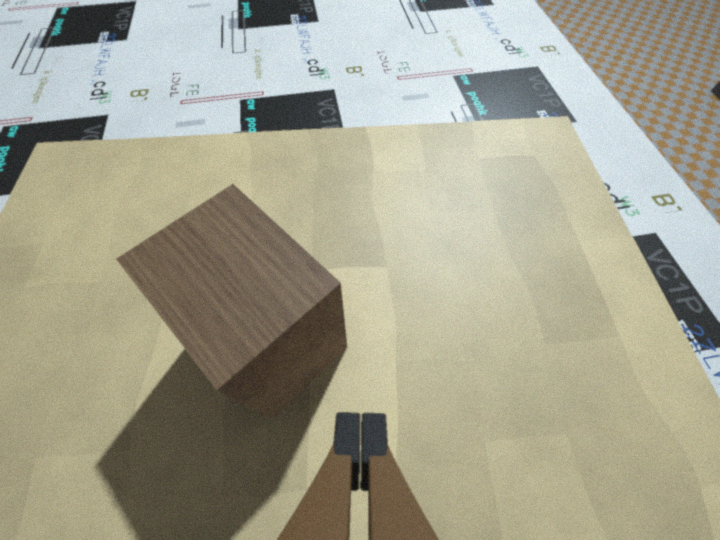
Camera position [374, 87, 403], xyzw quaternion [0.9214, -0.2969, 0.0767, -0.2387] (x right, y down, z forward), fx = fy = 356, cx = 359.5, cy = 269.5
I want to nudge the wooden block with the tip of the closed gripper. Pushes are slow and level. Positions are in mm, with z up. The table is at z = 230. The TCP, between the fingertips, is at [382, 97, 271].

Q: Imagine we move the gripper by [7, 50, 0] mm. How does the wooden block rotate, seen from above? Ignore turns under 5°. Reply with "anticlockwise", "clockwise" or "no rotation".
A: anticlockwise
